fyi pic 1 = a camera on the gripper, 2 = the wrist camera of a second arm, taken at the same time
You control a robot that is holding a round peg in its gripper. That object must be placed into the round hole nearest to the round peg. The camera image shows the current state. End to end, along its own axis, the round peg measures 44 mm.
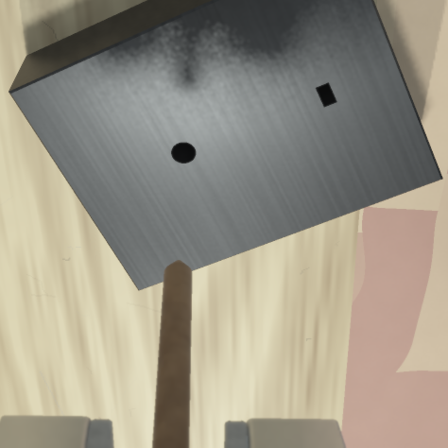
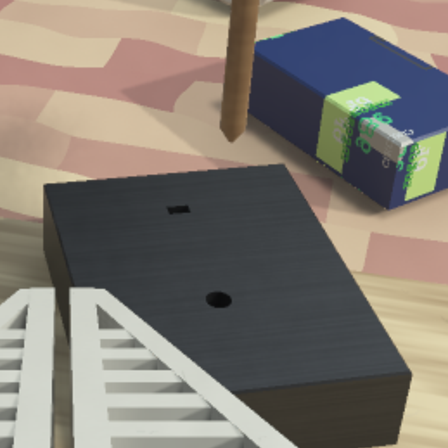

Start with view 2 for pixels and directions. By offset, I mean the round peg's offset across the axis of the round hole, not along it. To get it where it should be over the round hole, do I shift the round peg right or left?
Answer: right
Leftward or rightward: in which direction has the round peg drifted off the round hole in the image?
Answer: Leftward
